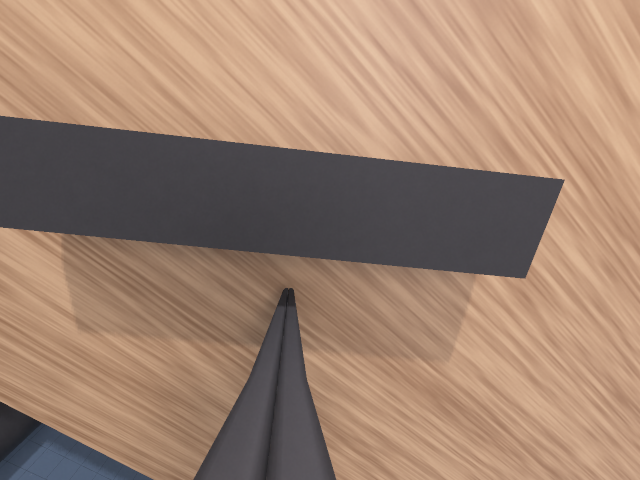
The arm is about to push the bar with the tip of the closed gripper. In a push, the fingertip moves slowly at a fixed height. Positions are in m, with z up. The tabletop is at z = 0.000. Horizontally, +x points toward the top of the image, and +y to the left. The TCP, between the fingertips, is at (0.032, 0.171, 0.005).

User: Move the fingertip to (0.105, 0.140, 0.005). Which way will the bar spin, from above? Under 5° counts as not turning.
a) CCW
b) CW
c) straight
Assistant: a

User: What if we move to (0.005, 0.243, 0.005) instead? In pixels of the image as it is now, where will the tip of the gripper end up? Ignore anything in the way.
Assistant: (164, 332)

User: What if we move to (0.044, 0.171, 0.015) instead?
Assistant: (285, 279)

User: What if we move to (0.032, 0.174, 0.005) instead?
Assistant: (283, 291)

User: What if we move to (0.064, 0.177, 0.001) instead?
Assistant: (275, 232)

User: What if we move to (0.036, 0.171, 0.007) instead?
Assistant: (288, 286)

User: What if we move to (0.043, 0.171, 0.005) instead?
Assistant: (288, 271)
